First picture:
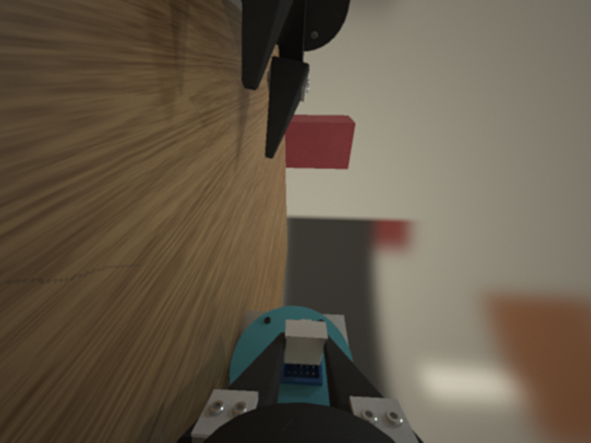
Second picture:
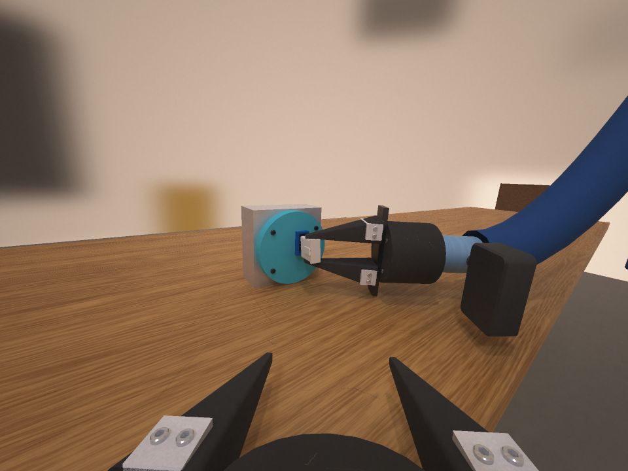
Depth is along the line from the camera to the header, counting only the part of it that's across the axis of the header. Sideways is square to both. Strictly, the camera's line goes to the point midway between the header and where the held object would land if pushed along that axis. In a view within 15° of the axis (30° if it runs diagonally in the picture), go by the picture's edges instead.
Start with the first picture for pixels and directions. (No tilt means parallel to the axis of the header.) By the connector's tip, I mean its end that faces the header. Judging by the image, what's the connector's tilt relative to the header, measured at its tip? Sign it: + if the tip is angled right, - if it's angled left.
-4°
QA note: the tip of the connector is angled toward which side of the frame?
Left
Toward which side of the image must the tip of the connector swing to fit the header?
Right
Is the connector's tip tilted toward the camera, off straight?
Yes.
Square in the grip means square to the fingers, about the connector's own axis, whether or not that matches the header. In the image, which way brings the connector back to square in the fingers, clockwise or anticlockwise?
clockwise
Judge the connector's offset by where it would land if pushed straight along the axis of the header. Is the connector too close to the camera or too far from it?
Too far
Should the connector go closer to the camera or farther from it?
Closer
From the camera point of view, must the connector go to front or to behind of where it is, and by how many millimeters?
To front, 3.6 mm
